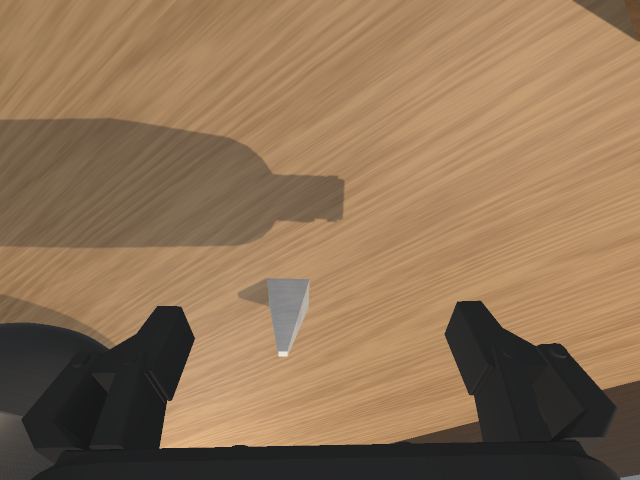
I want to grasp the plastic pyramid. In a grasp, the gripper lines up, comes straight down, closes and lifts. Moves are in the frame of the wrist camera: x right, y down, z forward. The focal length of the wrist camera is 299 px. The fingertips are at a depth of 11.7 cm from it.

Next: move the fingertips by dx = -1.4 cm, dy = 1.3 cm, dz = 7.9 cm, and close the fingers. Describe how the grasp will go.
It's held firmly, and lifts cleanly.

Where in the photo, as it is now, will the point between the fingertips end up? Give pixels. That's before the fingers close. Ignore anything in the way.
[298, 307]
